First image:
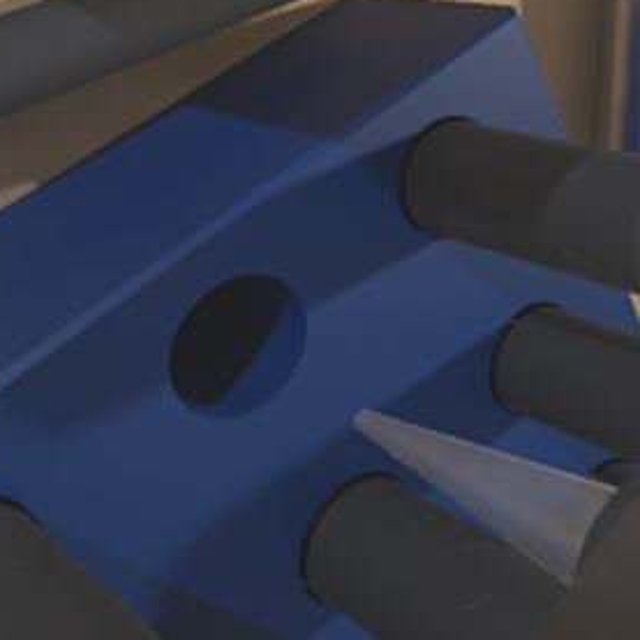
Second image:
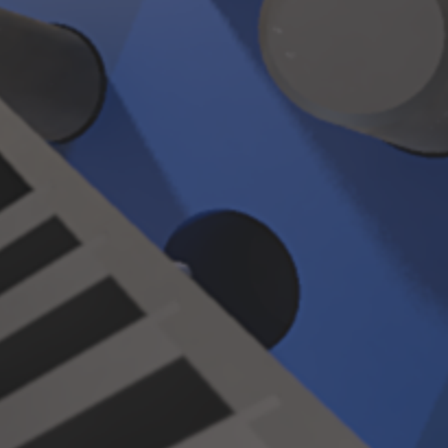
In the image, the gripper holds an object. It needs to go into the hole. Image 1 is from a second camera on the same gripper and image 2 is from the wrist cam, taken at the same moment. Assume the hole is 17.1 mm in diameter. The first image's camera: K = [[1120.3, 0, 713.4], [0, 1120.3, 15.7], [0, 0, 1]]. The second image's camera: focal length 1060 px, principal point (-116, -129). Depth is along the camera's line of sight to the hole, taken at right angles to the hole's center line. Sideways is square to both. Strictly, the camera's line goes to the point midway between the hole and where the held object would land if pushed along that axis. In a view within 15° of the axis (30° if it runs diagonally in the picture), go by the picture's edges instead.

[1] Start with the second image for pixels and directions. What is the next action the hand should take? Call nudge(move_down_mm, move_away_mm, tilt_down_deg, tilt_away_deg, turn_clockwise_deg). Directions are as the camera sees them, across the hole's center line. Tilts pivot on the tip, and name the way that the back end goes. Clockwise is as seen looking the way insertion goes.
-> nudge(1.5, 2.4, 0, 0, 0)
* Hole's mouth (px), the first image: (241, 346)
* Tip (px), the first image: (361, 419)
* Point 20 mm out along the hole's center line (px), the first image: (336, 392)
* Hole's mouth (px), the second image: (227, 281)
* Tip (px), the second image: (182, 273)
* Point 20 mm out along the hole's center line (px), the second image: (172, 290)
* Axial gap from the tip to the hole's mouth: 22.8 mm
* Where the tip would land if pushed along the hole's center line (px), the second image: (243, 265)
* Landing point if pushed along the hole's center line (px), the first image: (252, 364)
